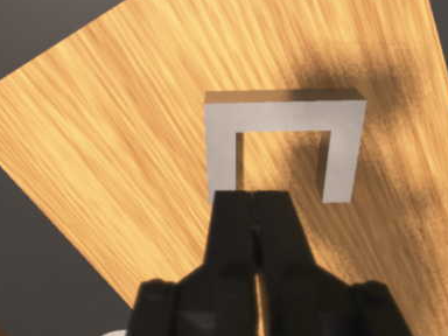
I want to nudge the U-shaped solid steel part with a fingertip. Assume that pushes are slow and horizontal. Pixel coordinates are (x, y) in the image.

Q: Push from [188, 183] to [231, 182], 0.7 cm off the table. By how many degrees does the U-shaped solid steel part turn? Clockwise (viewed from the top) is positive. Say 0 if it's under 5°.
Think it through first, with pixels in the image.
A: In the image, it goes mostly right.
The center of mass is at [280, 137]. Projected to the push's height, it's at [279, 133].
The push's line passes below the center of mass.
Pushing right, below the center of mass, turns it counterclockwise.
Answer: -14
